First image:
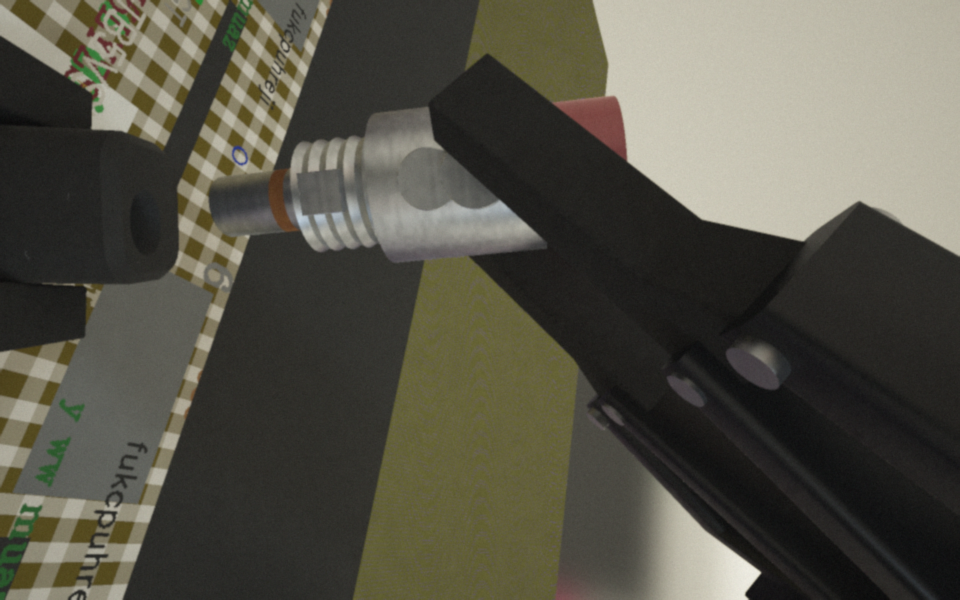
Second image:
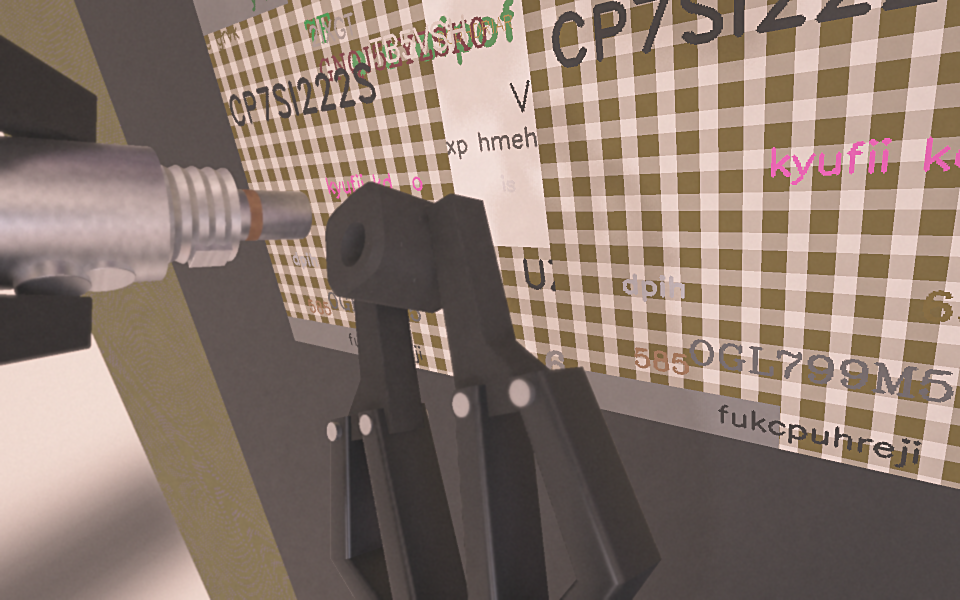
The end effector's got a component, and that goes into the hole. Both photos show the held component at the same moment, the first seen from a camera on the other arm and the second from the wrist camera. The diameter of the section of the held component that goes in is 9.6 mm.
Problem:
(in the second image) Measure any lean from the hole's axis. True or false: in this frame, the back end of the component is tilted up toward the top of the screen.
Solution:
False

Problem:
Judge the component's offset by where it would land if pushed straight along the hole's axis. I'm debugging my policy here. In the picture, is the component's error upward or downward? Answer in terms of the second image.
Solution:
Upward

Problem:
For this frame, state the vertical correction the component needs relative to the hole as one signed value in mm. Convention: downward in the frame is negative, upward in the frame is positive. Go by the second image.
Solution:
-3 mm

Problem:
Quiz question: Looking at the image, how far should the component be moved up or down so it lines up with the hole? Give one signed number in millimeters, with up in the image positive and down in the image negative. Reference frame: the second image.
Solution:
-3 mm

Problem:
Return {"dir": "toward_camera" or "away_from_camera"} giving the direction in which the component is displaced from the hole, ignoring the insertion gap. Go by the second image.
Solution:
{"dir": "away_from_camera"}
